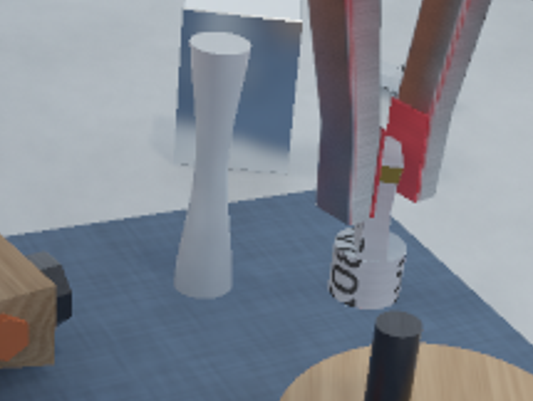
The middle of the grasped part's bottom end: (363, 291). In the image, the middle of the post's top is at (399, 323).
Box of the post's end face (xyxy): [375, 310, 422, 337]
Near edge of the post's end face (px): (397, 336)
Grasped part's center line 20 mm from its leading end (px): (372, 234)
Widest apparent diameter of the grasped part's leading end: 71 px
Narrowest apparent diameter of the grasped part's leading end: 36 px
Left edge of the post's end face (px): (375, 320)
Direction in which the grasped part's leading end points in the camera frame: [-0.19, 0.88, 0.45]
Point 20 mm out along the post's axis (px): (407, 269)
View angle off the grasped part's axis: 59.3°
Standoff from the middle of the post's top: 9.5 mm
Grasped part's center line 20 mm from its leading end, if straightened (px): (371, 234)
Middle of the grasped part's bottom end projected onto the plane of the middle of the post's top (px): (359, 316)
